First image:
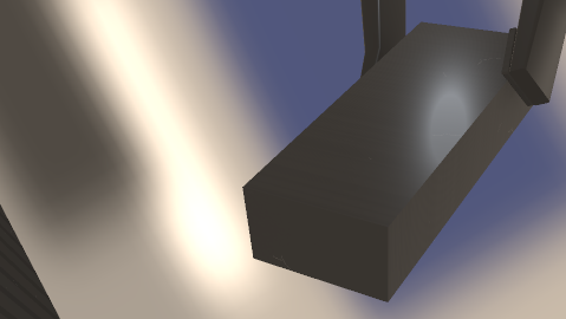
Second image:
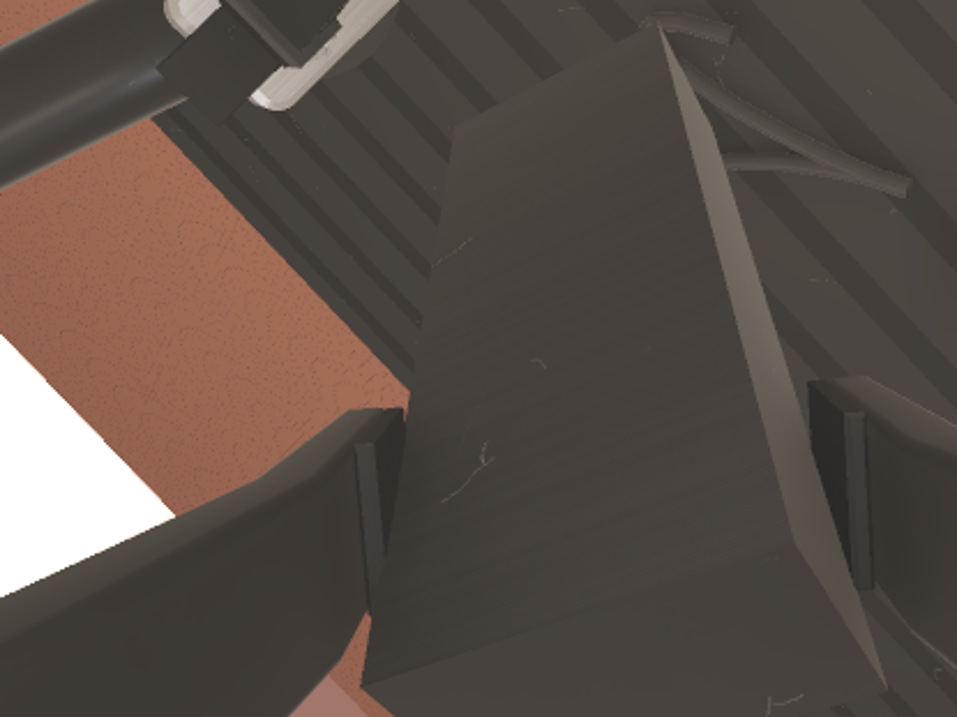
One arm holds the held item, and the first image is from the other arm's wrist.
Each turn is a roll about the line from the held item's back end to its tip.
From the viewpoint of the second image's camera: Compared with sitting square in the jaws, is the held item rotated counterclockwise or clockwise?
counterclockwise
